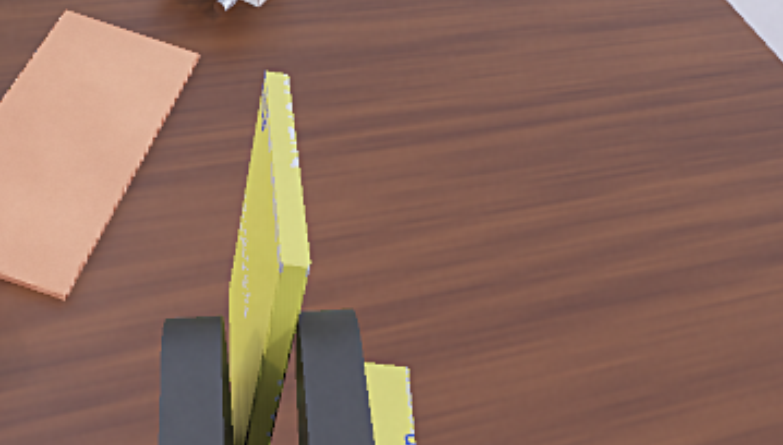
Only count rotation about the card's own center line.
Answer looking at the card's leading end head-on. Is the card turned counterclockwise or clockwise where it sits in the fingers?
Counterclockwise
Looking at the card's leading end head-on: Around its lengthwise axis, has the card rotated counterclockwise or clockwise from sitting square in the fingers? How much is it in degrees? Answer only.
12° counterclockwise
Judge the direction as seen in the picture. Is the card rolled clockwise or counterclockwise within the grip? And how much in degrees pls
12° clockwise
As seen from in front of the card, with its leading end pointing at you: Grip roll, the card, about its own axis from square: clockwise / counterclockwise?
Counterclockwise
